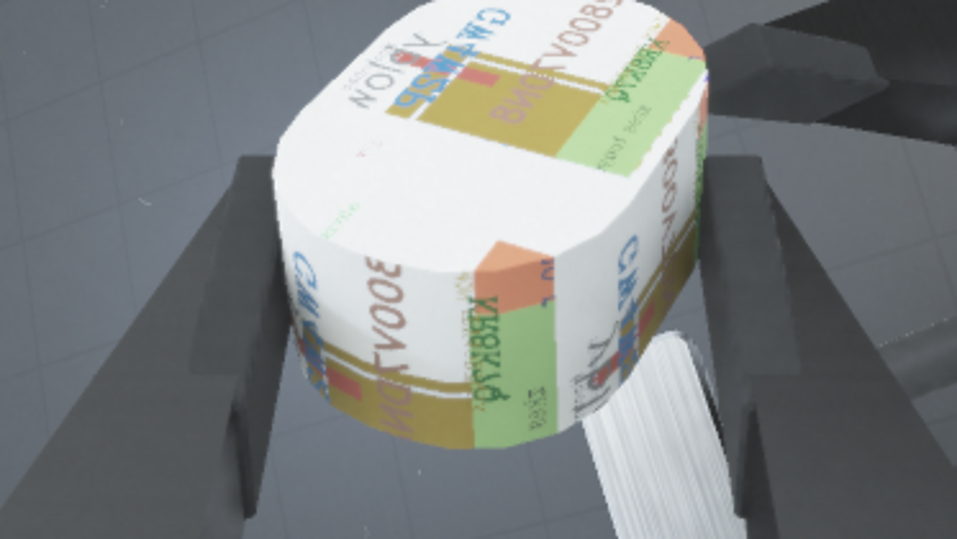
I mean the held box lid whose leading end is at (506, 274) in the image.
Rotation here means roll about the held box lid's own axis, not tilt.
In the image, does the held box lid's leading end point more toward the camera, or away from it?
Away
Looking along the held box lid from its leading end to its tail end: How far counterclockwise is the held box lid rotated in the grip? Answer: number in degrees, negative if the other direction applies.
26
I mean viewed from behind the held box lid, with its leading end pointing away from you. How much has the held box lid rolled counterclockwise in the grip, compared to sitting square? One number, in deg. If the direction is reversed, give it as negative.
-26
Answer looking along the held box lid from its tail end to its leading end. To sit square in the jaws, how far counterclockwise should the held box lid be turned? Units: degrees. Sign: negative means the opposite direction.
26
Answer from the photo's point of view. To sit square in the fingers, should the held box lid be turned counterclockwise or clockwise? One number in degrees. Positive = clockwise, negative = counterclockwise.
-26
